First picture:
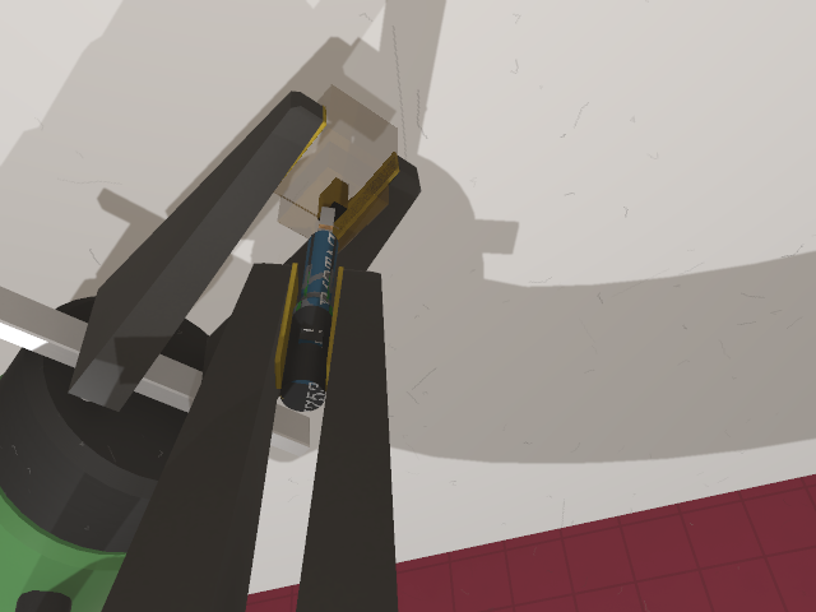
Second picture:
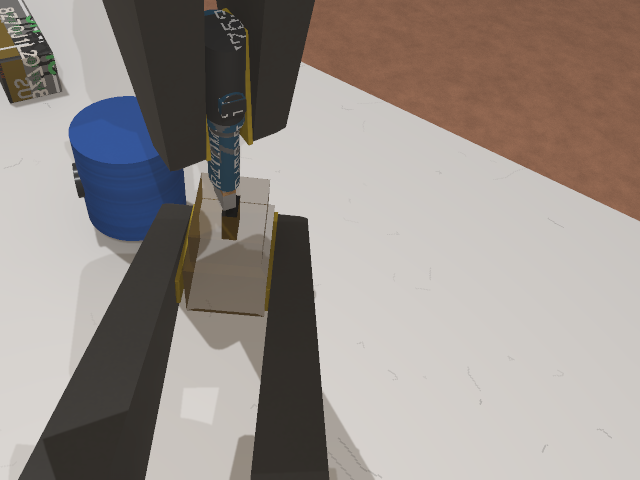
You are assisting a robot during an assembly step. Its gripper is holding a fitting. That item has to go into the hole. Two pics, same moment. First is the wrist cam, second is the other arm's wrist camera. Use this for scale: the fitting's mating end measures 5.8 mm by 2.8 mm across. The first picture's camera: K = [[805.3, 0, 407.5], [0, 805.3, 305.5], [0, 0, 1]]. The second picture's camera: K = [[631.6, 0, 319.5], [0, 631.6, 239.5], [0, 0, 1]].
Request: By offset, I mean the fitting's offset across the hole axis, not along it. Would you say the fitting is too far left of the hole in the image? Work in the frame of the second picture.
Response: Yes
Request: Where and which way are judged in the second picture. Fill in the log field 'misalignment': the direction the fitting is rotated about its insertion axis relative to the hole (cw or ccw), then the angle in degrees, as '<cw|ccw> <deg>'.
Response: ccw 28.1
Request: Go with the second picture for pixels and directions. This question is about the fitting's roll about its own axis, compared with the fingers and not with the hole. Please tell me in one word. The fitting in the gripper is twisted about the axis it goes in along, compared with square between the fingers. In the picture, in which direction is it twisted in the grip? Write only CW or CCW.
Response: CW
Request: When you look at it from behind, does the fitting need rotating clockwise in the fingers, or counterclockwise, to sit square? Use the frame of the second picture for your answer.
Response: counterclockwise
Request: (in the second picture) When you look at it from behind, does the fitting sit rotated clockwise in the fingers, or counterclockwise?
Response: clockwise
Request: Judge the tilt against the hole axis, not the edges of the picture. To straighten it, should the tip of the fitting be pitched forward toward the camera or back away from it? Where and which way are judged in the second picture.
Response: The tip should be pitched forward toward the camera.
